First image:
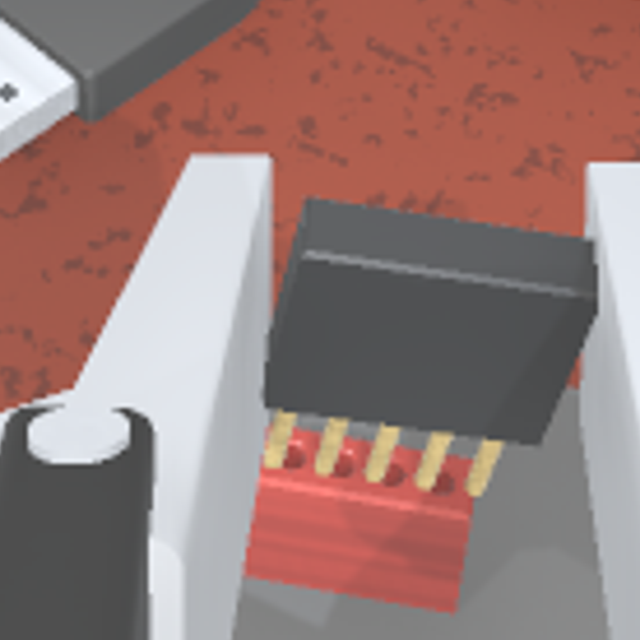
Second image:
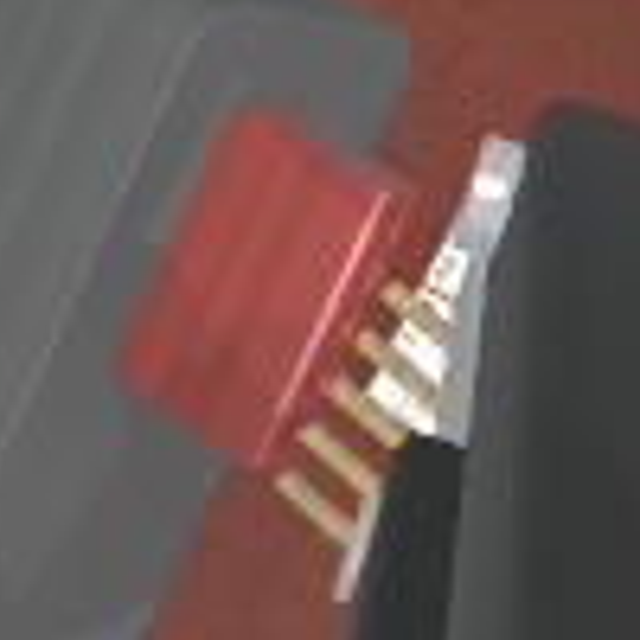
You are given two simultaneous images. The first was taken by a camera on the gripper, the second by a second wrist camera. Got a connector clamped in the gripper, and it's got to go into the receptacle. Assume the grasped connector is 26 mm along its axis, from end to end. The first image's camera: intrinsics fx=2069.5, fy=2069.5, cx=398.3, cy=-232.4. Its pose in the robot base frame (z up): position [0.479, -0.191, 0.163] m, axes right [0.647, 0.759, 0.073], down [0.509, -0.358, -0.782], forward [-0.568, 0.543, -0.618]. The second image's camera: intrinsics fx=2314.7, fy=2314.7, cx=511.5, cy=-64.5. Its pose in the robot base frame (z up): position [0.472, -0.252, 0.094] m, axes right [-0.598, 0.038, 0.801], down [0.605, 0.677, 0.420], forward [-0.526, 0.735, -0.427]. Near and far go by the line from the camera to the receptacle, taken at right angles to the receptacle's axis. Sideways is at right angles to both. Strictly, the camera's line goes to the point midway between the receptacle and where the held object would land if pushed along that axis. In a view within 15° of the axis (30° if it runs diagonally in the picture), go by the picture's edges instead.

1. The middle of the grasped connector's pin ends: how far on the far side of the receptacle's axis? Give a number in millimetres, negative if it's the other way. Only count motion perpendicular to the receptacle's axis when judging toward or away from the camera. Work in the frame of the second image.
-0.8

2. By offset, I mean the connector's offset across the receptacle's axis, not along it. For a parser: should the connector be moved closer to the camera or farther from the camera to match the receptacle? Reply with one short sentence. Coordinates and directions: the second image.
It should be moved farther from the camera.

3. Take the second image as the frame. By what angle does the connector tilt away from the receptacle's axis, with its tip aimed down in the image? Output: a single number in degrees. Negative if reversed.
-7

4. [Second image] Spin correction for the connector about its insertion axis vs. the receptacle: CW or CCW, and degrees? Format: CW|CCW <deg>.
CW 7

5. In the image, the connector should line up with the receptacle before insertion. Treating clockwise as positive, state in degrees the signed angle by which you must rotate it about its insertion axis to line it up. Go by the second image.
+7°
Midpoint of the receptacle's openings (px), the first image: (341, 463)
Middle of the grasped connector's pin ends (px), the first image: (374, 473)
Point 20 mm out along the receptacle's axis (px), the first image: (359, 282)
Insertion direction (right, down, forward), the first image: [-0.07, 0.78, 0.62]
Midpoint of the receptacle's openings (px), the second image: (340, 330)
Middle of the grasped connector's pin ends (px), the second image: (336, 384)
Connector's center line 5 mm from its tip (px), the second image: (396, 436)
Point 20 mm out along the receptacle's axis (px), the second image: (611, 504)
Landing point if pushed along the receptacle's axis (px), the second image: (309, 367)
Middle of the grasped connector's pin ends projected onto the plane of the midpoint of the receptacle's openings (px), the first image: (372, 490)

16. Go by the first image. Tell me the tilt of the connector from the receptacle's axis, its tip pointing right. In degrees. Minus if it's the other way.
-7

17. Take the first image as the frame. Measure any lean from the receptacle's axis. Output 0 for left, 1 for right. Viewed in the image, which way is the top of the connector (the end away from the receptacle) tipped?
1
